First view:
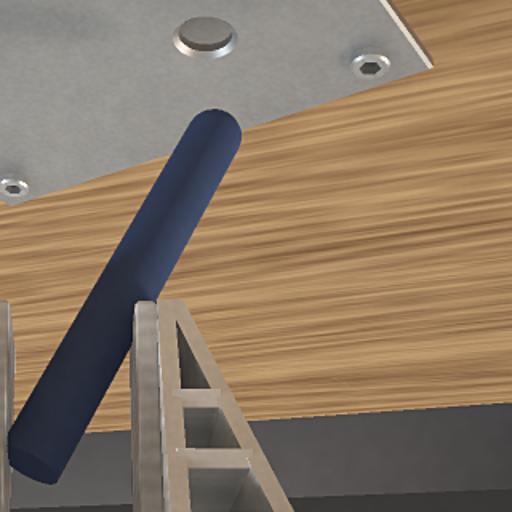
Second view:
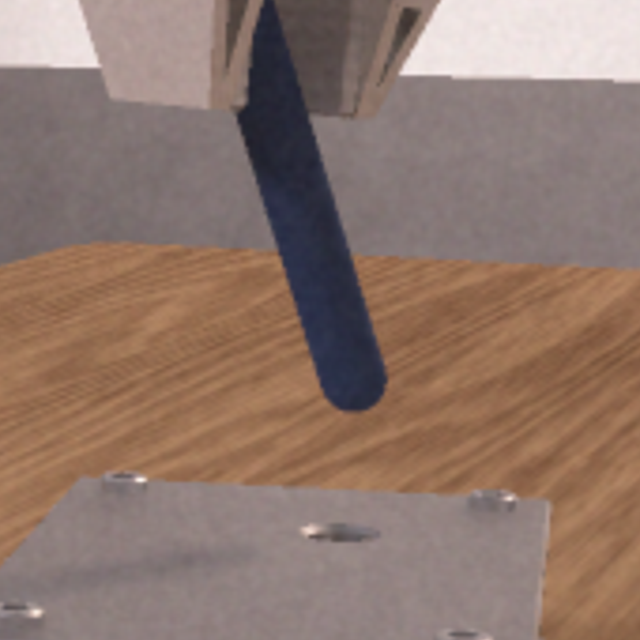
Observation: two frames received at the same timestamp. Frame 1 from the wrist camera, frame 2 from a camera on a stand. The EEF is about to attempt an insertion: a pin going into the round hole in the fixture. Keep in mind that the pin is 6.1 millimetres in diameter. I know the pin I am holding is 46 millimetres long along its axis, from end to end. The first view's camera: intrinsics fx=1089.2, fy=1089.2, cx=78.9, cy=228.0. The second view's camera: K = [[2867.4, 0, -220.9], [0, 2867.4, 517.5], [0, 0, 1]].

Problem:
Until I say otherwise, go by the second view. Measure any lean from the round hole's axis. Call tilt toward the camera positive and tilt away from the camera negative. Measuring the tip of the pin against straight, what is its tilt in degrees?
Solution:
-14°

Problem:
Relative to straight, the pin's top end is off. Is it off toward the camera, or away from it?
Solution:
toward

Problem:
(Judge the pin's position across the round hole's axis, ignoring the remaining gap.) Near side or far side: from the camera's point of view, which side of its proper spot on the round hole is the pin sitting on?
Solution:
Far side

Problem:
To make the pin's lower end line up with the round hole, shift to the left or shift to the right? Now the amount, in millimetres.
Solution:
2 mm left

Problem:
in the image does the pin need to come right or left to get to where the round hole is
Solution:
left

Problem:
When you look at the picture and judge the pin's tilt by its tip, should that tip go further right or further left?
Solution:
The tip should go further left.

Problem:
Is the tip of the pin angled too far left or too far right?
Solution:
Too far right
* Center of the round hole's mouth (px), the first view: (205, 38)
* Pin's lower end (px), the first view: (224, 118)
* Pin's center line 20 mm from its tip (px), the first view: (148, 252)
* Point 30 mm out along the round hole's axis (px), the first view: (194, 265)
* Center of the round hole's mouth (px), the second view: (340, 532)
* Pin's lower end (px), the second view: (362, 408)
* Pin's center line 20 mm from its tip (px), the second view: (301, 210)
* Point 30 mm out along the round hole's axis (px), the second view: (352, 206)
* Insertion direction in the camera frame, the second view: [0.01, 0.98, 0.22]
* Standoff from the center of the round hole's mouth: 11 mm
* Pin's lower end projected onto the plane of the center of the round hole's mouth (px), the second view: (358, 528)
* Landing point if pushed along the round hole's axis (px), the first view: (227, 39)

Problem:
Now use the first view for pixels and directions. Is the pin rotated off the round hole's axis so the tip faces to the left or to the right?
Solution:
Right

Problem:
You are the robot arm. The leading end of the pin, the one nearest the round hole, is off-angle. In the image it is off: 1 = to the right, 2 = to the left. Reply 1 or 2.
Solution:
1
